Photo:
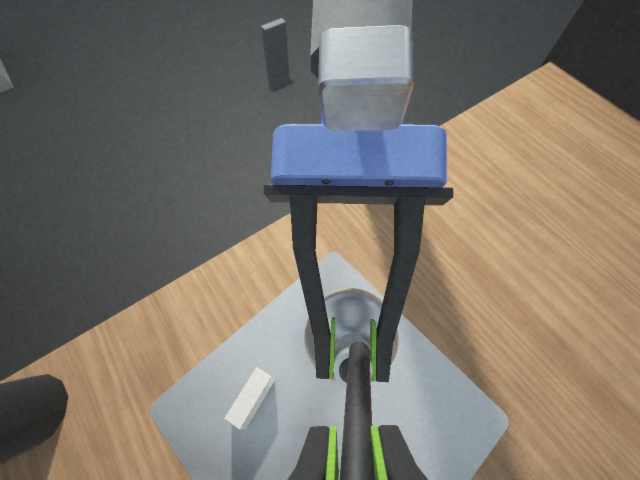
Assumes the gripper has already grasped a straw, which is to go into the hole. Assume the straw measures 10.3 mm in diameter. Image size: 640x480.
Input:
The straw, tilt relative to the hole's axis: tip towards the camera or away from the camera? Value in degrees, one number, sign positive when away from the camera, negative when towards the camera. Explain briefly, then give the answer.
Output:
If it were straight, the straw would be seen about 20° from end-on
It's seen about 29° from end-on
Its tail end leans 29 - 20 = 9° away from the camera, so its tip points towards the camera
So: -9
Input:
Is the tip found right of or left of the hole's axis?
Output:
Right
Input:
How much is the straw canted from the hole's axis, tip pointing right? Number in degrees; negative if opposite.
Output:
4
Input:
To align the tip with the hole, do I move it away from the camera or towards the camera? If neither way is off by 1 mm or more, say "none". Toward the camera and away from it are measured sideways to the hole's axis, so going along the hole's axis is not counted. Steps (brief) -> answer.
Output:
Tip at (359, 350), hole at (352, 371)
Gap along the axis ≈ 3.1 mm
Pushed straight in, it lands at (358, 348)
Its miss has a component of 22.0 px towards the camera
Scale that way ≈ 1.9 px/mm
Offset = 22.0 / 1.9 = 11.6 mm
So: Away
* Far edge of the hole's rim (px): (354, 384)
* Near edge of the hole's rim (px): (351, 357)
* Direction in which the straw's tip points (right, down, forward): [0.12, -0.20, 0.97]
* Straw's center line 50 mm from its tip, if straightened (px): (365, 399)
